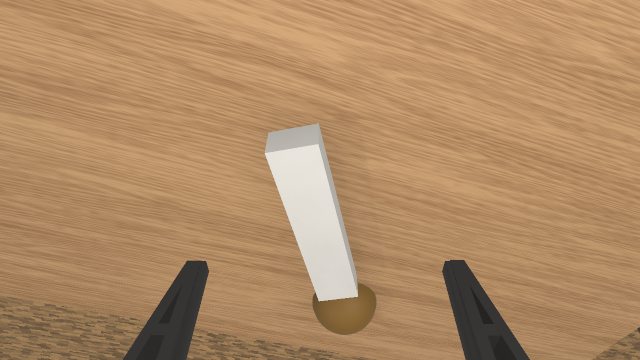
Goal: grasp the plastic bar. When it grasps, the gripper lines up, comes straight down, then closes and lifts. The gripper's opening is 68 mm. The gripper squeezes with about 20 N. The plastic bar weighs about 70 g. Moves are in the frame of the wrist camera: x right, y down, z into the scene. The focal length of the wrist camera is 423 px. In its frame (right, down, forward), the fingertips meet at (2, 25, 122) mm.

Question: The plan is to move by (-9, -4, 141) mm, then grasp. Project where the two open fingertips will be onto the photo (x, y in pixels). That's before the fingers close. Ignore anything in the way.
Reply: (253, 213) and (362, 213)

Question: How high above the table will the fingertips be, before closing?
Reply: 10 mm

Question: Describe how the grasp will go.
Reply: It's held firmly, and lifts cleanly.
